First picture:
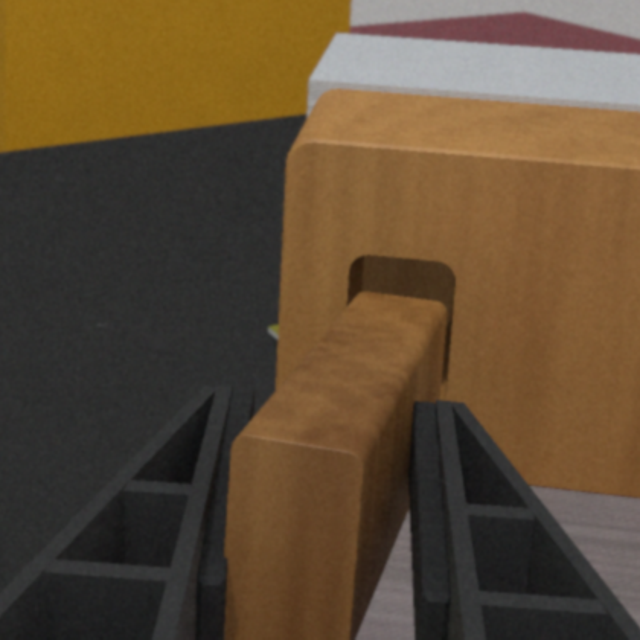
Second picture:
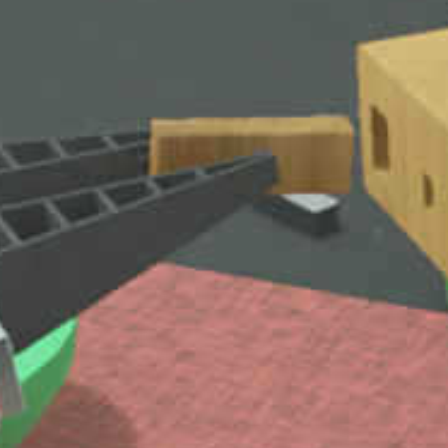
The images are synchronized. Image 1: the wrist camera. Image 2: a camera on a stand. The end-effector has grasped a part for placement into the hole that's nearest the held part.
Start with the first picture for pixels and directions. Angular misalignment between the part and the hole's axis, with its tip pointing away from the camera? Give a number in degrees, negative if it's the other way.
7
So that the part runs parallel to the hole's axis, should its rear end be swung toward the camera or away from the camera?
Away
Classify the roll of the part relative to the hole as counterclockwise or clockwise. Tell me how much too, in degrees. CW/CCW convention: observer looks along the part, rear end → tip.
0°
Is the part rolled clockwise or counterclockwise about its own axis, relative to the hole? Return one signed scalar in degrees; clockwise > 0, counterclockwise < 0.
0
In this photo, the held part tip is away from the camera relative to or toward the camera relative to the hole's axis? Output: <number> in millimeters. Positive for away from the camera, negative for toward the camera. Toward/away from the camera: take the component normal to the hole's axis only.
0.5
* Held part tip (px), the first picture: [395, 371]
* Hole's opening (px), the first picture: [397, 334]
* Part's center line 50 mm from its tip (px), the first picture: [292, 546]
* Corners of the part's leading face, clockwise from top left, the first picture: [355, 290], [448, 302], [435, 453], [343, 438]
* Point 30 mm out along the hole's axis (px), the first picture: [379, 450]
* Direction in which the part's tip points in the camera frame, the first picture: [0.26, -0.09, 0.96]
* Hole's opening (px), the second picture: [380, 145]
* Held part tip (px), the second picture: [346, 154]
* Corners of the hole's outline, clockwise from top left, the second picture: [369, 101], [387, 119], [391, 190], [373, 171]
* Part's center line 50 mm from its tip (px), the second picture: [157, 159]
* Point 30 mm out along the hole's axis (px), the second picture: [272, 166]
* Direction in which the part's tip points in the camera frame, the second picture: [0.95, -0.02, 0.30]
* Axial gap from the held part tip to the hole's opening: 9.6 mm
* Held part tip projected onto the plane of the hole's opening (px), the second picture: [381, 147]
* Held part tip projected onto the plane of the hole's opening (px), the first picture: [400, 339]
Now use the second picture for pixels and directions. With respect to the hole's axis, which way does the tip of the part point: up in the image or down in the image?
Down
